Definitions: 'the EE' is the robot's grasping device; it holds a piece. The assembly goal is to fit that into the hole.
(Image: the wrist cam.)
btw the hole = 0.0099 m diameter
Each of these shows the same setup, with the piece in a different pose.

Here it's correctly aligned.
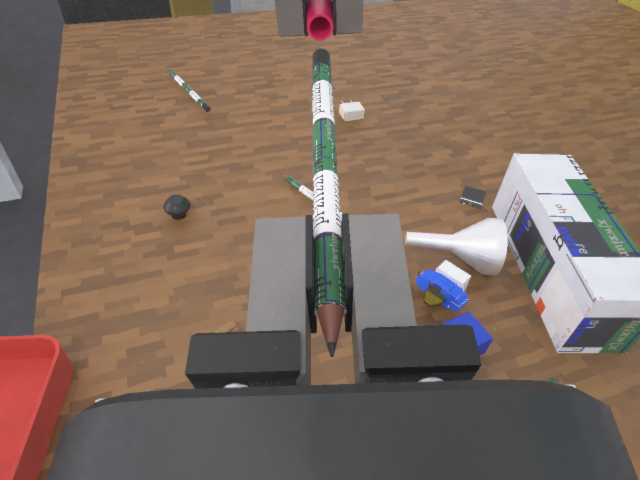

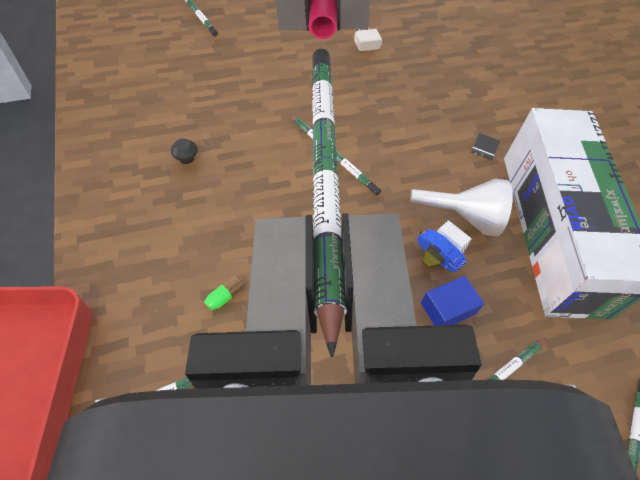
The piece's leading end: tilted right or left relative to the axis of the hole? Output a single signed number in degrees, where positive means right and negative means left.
-2

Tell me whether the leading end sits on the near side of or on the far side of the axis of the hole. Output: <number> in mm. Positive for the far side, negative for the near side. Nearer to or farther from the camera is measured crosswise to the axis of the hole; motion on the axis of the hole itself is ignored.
1.9

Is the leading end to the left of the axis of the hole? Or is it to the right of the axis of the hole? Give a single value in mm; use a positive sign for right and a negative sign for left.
0.0
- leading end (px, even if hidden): [321, 56]
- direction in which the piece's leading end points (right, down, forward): [-0.01, -0.73, 0.68]
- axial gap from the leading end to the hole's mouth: 17.1 mm

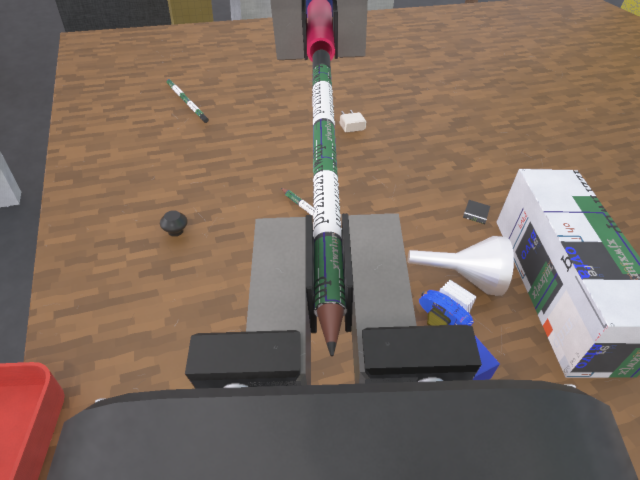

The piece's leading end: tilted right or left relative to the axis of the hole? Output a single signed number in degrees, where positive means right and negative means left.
0

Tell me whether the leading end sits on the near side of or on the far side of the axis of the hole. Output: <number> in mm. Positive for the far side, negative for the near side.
-1.9
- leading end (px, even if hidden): [321, 57]
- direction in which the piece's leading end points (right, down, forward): [-0.01, -0.73, 0.68]
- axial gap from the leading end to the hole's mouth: 9.4 mm
